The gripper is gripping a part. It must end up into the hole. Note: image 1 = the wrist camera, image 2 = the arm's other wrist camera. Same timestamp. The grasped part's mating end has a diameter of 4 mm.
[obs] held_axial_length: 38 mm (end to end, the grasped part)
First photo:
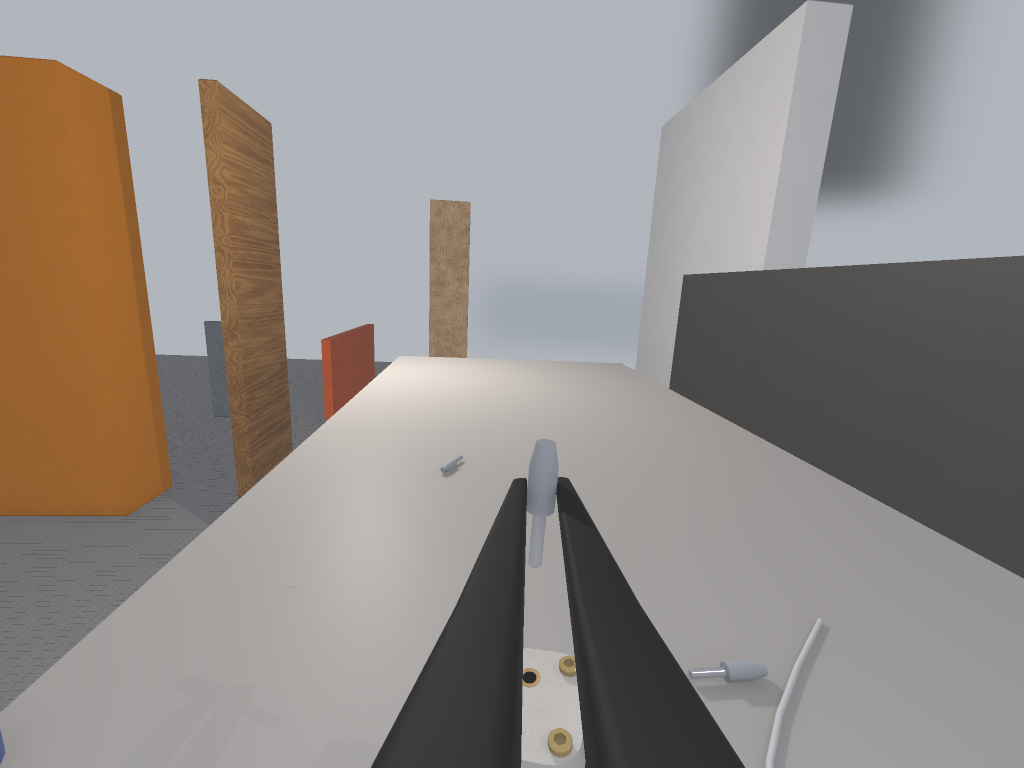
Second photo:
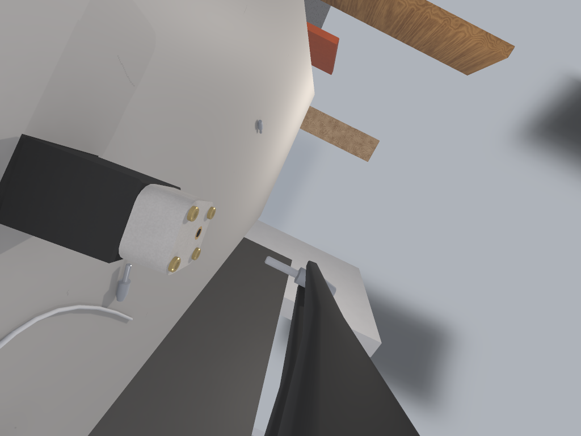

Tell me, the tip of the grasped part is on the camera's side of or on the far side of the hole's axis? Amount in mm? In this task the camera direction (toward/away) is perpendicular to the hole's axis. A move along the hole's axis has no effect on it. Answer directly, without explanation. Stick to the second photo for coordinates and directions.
5.8 mm to the far side

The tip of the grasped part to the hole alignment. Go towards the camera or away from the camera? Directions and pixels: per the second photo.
towards

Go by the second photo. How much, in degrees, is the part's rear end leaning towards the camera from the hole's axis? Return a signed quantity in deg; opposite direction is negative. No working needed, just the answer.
-3

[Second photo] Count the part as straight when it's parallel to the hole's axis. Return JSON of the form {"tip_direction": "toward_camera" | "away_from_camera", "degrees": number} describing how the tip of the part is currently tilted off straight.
{"tip_direction": "toward_camera", "degrees": 3}

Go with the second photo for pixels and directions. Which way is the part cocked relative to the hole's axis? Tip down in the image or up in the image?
up

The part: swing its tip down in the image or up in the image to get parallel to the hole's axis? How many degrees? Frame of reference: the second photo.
6° down

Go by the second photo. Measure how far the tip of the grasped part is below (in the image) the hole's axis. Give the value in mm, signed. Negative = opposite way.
0.6
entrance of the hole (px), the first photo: (529, 677)
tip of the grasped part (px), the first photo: (535, 565)
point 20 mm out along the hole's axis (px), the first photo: (527, 619)
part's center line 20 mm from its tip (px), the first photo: (540, 502)
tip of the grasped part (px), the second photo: (265, 259)
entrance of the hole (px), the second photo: (198, 232)
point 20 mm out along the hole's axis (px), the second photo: (238, 247)
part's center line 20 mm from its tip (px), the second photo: (301, 276)
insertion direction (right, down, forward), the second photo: [-0.94, -0.35, -0.03]
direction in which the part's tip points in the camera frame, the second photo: [-0.89, -0.45, -0.05]
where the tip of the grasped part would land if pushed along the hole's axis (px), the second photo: (201, 235)
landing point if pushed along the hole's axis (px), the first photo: (538, 663)
